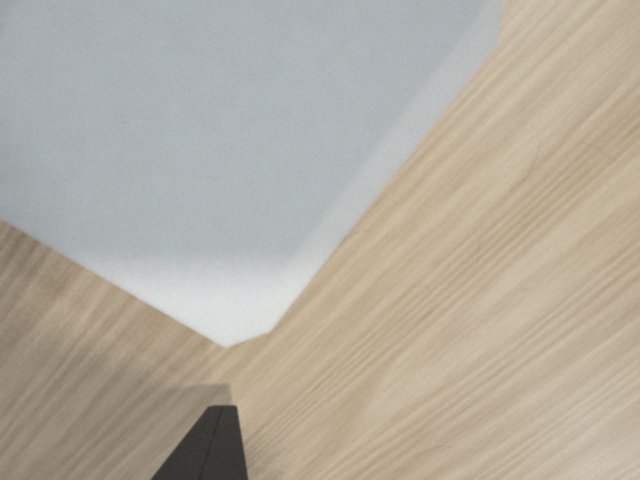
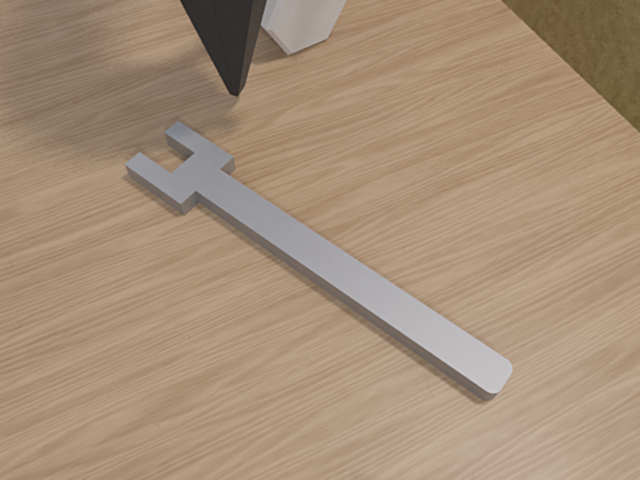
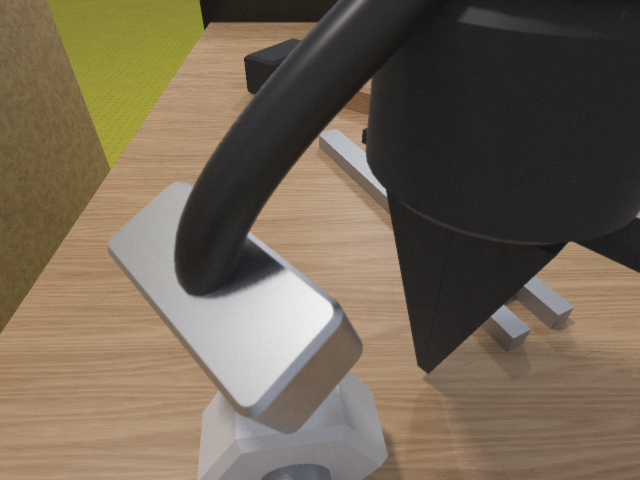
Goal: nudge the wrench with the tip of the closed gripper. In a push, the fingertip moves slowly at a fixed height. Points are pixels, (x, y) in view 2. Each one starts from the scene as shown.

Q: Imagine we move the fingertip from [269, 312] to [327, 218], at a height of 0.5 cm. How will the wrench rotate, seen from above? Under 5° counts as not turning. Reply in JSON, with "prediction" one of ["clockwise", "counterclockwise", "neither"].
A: {"prediction": "counterclockwise"}

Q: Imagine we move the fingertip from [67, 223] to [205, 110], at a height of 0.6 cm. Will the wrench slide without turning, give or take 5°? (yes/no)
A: no

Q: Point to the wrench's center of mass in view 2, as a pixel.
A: [292, 242]

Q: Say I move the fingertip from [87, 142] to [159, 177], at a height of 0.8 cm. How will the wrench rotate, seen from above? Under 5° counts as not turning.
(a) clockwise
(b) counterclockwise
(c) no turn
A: c

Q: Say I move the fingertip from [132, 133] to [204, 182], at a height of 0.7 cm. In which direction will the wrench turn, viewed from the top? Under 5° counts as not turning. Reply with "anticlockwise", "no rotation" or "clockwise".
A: no rotation

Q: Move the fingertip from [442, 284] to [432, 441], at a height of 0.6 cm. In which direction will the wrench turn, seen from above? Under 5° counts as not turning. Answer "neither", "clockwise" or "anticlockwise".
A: clockwise

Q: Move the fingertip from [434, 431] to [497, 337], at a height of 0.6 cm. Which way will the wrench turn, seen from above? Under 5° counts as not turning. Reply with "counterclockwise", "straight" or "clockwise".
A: counterclockwise

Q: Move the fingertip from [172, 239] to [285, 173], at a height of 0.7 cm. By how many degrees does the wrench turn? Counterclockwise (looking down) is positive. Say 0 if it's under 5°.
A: -21

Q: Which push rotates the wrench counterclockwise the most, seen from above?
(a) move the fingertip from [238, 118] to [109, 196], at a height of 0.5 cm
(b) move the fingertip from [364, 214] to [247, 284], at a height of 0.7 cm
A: (a)
